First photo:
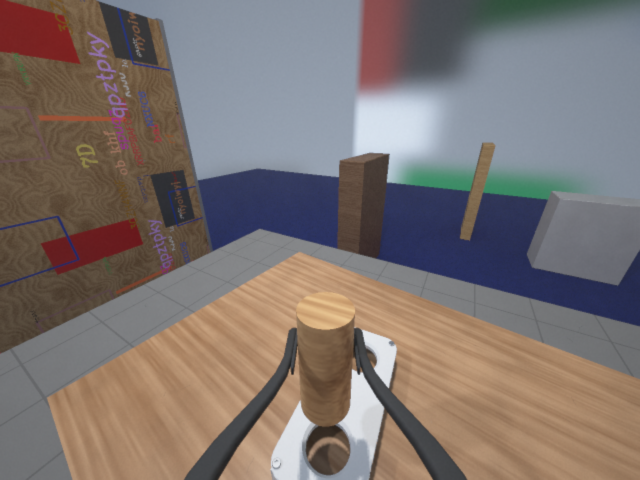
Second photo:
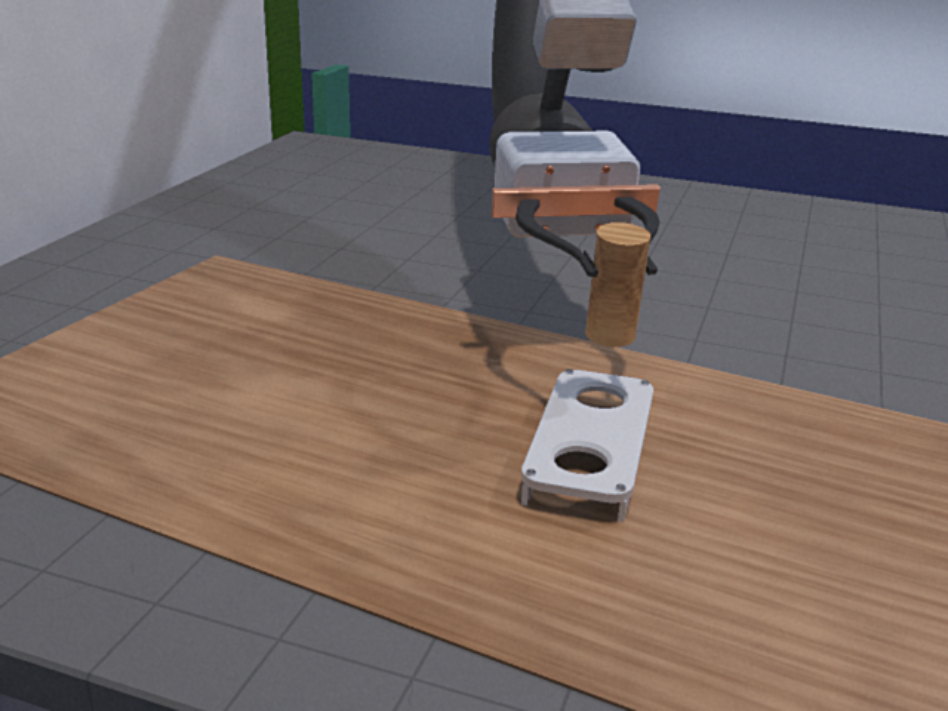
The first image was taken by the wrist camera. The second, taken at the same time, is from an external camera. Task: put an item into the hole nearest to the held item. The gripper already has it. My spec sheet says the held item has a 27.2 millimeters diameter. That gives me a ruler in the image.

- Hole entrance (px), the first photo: (328, 443)
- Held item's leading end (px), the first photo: (325, 399)
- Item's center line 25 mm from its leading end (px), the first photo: (325, 364)
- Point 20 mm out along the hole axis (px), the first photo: (328, 424)
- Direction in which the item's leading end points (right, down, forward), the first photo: [0.00, 0.94, 0.34]
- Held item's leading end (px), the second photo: (610, 334)
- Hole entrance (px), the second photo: (600, 394)
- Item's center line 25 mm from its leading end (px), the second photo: (615, 293)
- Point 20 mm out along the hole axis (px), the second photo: (603, 363)
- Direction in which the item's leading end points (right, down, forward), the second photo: [-0.04, 0.85, 0.52]
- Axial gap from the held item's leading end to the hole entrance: 38.6 mm
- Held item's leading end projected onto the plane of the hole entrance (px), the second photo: (604, 396)
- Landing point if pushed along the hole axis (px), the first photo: (325, 439)
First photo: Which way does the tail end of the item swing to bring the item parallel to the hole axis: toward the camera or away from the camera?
Toward
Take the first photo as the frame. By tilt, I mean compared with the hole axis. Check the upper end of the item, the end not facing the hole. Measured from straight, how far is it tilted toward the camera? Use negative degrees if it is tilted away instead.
-5°
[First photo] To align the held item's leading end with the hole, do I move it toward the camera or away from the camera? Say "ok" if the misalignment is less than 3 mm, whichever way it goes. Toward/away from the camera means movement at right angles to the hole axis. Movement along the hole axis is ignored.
ok
